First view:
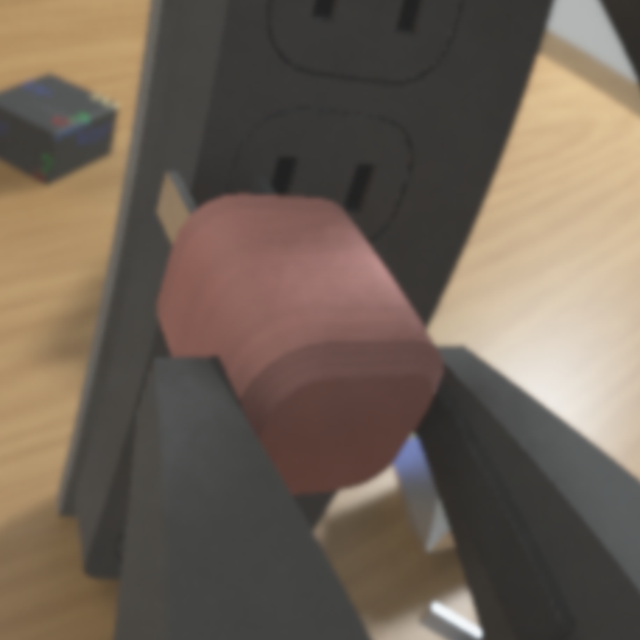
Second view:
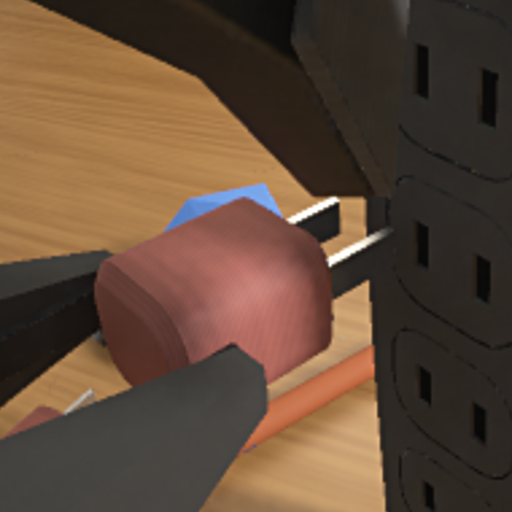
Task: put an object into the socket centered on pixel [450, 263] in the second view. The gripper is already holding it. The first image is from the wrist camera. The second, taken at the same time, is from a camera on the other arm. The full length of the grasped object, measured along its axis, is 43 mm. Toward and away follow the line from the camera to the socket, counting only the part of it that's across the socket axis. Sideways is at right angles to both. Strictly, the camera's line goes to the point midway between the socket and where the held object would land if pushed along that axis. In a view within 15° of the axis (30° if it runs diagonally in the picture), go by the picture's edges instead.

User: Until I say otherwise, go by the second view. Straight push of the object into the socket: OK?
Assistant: No. Swing the object's tail end 2 deg toward the top of the picture and 3 deg to the far side, pivoting on its tip. Move the object 10.2 mm toward the bottom of the picture and 14.2 mm to the near side. Then push it straight in.
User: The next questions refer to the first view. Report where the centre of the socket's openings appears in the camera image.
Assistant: x=321, y=185
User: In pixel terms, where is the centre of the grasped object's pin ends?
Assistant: x=210, y=192
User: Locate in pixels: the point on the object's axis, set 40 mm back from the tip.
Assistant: x=328, y=416
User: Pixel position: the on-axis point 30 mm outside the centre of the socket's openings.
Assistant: x=410, y=330
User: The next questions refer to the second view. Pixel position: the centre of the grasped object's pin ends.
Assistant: x=365, y=229
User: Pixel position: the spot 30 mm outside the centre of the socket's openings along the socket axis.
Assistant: x=282, y=352
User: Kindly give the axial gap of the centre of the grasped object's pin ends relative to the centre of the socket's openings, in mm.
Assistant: 1.7 mm
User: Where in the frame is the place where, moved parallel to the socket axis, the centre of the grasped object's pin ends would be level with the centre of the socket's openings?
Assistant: x=373, y=225
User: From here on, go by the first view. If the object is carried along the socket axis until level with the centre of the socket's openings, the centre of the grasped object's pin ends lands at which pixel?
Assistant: x=206, y=185
